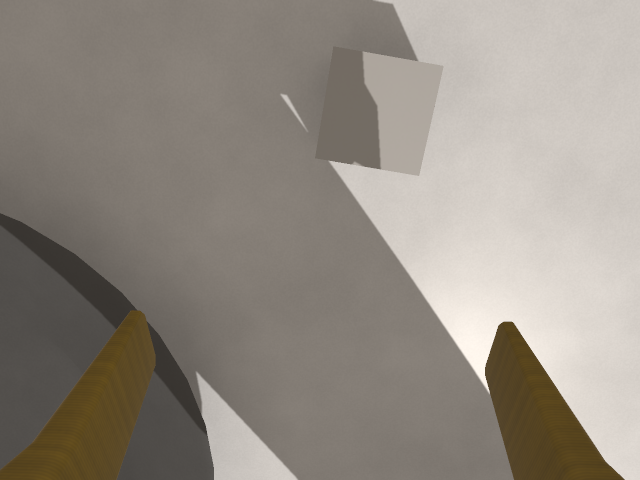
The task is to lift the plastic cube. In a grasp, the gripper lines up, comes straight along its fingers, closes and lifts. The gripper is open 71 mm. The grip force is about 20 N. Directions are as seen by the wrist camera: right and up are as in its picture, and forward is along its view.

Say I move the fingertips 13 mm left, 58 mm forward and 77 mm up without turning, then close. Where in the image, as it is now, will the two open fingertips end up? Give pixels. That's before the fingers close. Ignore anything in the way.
(173, 65) and (391, 71)

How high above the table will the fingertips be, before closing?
12 mm

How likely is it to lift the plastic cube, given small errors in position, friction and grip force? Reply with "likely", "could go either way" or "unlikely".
unlikely
